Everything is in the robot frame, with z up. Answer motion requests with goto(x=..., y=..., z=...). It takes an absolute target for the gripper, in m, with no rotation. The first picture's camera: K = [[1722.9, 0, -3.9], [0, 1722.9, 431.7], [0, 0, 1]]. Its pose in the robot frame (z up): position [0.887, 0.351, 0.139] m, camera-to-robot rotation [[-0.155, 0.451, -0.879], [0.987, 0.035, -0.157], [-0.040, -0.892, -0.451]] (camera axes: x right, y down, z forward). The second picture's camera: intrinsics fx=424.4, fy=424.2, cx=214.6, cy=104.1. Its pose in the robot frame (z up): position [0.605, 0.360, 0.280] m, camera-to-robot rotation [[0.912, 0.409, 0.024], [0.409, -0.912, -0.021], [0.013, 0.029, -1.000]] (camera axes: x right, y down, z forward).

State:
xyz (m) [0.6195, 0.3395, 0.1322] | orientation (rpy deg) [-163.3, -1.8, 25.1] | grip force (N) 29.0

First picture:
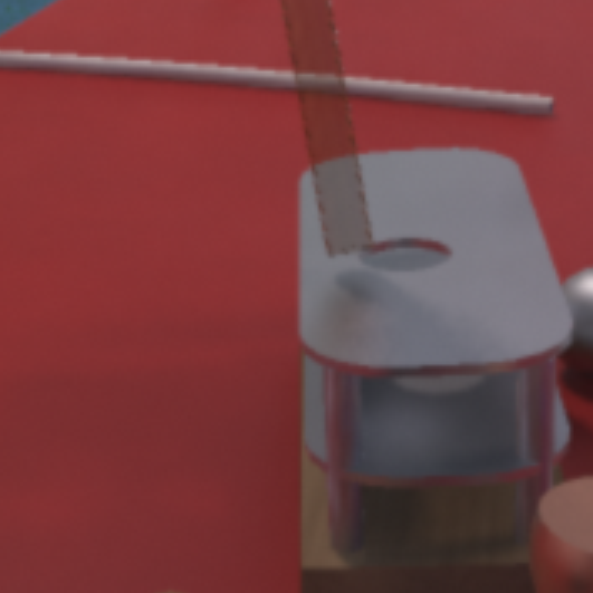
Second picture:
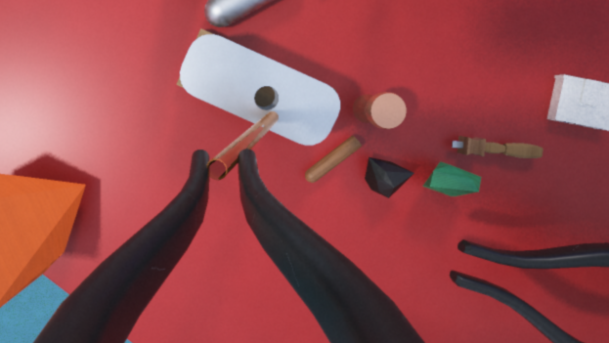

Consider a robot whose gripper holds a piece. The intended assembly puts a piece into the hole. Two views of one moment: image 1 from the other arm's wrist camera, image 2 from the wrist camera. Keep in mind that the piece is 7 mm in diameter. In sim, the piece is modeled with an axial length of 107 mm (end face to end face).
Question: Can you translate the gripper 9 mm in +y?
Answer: goto(x=0.6195, y=0.3485, z=0.1322)
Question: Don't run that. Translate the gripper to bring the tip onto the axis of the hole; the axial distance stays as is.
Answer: goto(x=0.6125, y=0.3477, z=0.1329)
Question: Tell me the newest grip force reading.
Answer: 29.0 N
